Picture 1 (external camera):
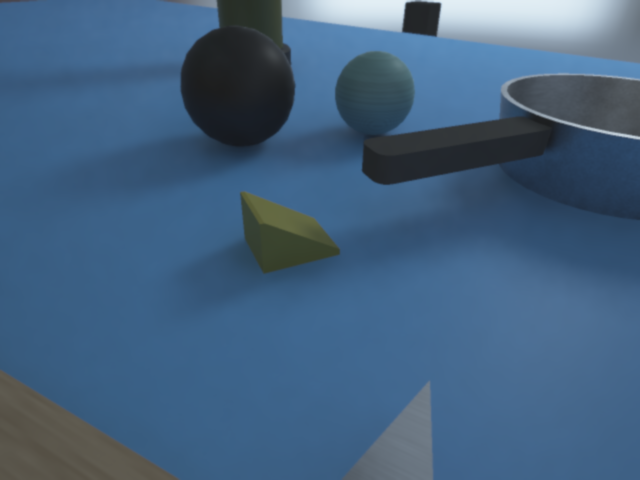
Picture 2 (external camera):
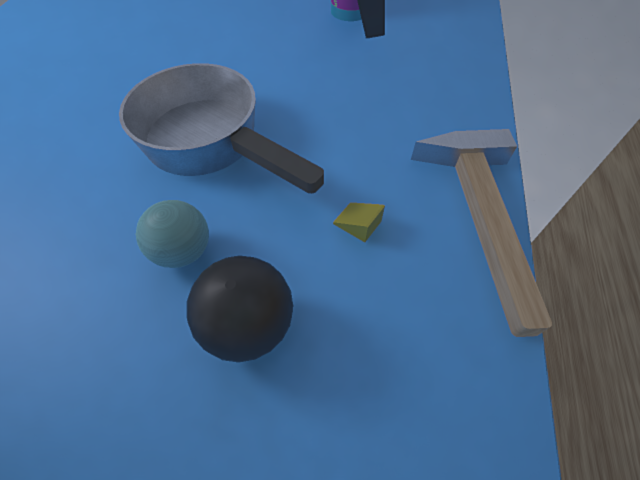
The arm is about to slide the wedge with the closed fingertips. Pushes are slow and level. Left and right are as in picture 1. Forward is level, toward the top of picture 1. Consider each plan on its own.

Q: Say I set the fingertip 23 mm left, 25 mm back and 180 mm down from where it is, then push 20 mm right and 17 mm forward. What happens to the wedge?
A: It slides, and turns clockwise by about 35° (seen from above).

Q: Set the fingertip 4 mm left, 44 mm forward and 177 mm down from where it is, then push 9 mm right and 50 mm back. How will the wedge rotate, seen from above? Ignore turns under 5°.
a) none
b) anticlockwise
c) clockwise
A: a

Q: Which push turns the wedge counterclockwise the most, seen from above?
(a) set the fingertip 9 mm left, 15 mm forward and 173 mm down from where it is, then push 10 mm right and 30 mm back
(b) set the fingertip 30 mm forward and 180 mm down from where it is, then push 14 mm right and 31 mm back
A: (a)
